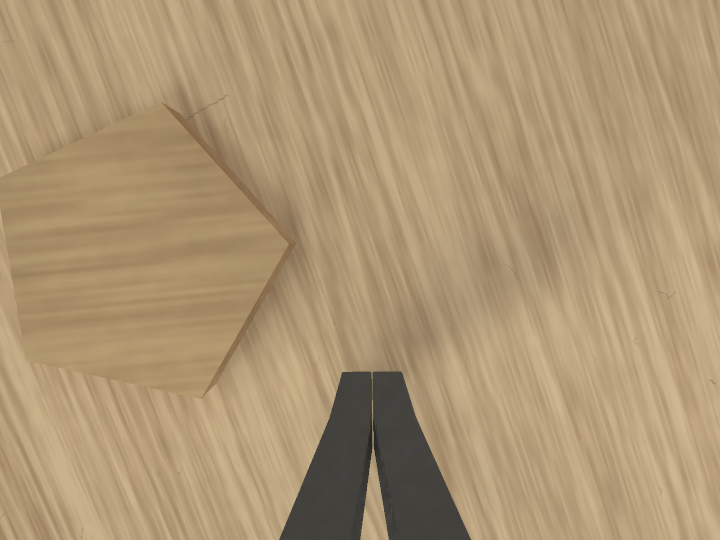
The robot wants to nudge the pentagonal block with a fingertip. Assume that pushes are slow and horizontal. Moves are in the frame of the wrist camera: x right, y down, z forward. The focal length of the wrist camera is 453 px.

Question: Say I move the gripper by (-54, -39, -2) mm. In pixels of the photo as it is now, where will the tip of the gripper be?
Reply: (187, 255)

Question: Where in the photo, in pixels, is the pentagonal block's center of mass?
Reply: (145, 258)

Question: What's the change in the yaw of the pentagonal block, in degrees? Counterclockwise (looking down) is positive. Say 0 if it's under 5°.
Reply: 11
